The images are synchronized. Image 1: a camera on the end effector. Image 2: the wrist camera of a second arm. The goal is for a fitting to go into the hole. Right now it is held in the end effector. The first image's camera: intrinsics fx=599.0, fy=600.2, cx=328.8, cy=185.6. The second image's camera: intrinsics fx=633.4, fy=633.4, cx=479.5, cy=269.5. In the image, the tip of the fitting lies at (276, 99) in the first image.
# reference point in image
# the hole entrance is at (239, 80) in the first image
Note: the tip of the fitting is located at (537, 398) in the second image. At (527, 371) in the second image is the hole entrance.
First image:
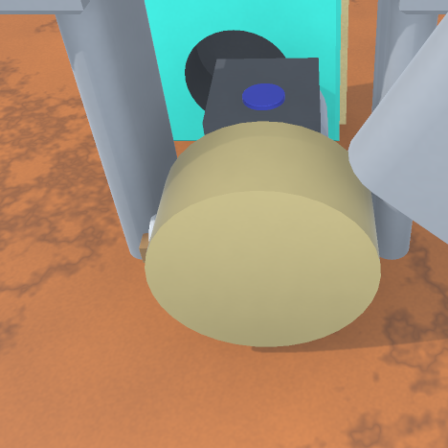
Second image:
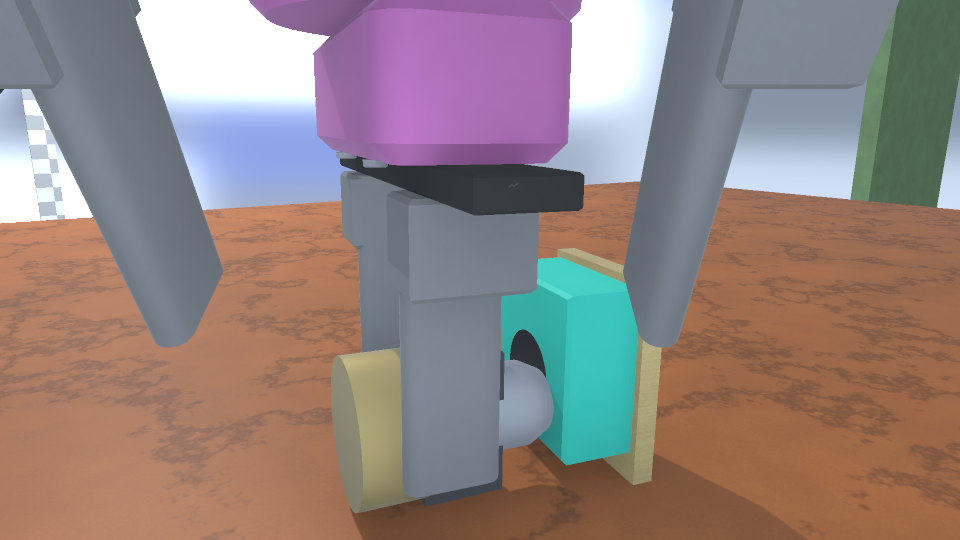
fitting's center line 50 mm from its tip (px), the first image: (265, 263)
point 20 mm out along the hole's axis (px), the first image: (227, 132)
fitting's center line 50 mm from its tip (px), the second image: (358, 430)
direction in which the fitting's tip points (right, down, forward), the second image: [0.92, -0.08, 0.38]
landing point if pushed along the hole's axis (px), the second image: (539, 398)
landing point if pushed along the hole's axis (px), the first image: (276, 98)
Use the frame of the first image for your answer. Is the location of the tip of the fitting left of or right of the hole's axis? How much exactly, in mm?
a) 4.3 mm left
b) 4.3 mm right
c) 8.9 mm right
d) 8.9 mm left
c
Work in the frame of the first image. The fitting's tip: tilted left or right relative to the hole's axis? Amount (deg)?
left, 2°
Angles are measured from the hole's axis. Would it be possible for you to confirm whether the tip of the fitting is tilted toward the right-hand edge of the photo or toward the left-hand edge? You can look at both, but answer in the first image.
It is tilted toward the left-hand edge.
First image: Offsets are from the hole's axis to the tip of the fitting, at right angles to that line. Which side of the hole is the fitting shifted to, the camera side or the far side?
The far side, 3.0 mm.
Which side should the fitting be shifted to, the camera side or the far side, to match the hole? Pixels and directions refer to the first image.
The camera side, 3.0 mm.
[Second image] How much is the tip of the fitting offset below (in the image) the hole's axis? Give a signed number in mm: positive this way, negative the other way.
7.8
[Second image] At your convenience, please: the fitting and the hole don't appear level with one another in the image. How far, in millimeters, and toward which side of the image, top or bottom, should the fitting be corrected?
Toward the top, 7.8 mm
